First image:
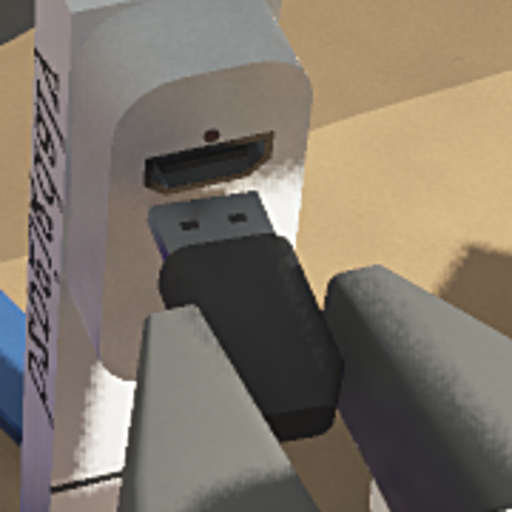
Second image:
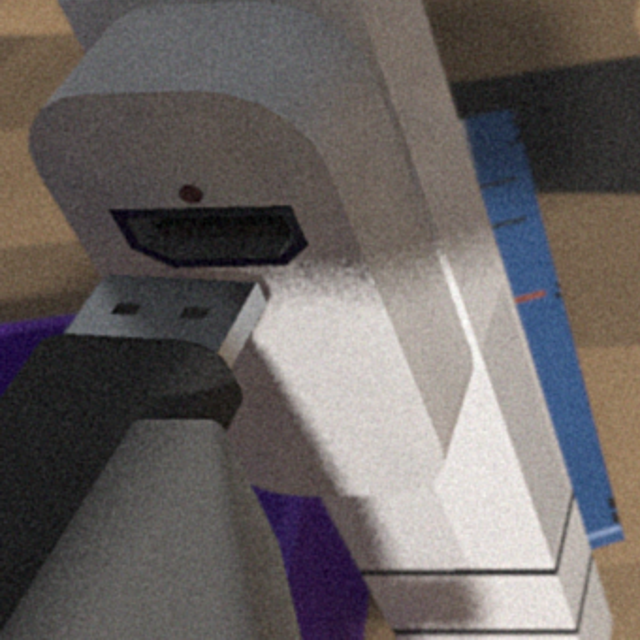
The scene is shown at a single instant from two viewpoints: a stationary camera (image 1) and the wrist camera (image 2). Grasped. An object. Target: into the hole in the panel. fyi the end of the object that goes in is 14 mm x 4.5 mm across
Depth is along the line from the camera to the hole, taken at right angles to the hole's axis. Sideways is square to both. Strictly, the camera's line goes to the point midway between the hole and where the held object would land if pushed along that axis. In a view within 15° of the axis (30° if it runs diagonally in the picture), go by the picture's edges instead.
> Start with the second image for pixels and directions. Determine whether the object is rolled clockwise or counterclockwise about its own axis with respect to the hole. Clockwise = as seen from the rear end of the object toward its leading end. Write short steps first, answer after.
Across its leading end, its midline runs from (116, 289) to (266, 297)
Matched to the hole, that would run from (118, 292) to (264, 294)
So it's rolled about 3° clockwise
So: clockwise

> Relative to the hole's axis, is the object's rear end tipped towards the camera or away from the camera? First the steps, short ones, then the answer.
Leading end at (191, 293)
30 mm back along its center line: (9, 590)
If it were straight, that would be at (22, 586)
The difference has a component of 8.7 px away from the camera
At about 6.71 px/mm, that's 8.7 / 6.71 = 1.3 mm
Its rear end leans asin(1.3 / 30) = 2° that way, so its leading end points towards the camera
So: away

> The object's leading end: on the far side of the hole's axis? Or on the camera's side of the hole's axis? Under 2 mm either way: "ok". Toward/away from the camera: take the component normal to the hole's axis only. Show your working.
The second image: leading end at (191, 293), hole at (214, 237)
The first image: leading end at (200, 209), hole at (208, 165)
Let g be the gap along the axis, d the offset away from the second image's camera, and s the offset to the right in the second image
s ≈ 0.6 mm
In the second image it looks 5.4 mm out along the axis: 0.76 g + 0.65 d = 5.4
In the first image it looks -3.2 mm across the axis (right is positive): -0.88 d + 0.48 s = -3.2
Solving: g = 3.7 mm, d = 4.0 mm
So: far side

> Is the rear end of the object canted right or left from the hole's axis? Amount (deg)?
1° left
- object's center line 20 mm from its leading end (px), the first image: (252, 330)
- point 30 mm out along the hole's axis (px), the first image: (297, 342)
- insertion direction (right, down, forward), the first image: [-0.30, -0.67, 0.67]
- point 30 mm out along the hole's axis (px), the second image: (52, 516)
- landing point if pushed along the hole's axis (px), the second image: (207, 265)
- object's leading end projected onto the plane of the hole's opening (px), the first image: (190, 188)
